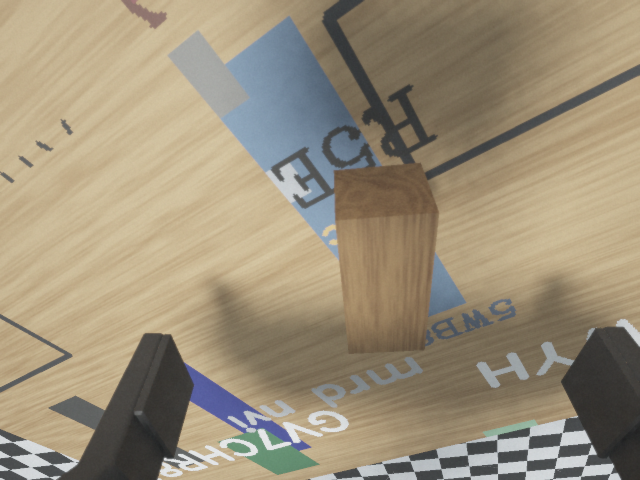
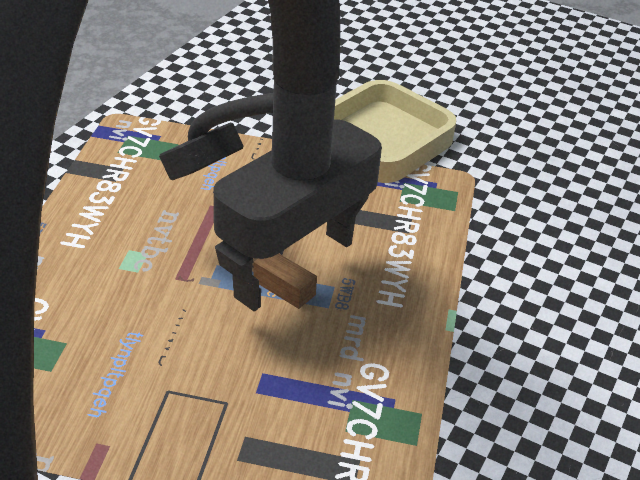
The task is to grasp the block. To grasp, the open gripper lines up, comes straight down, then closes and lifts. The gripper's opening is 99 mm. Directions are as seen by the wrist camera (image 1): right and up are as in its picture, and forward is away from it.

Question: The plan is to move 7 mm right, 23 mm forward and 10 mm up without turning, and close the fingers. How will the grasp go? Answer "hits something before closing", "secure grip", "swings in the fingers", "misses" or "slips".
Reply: secure grip
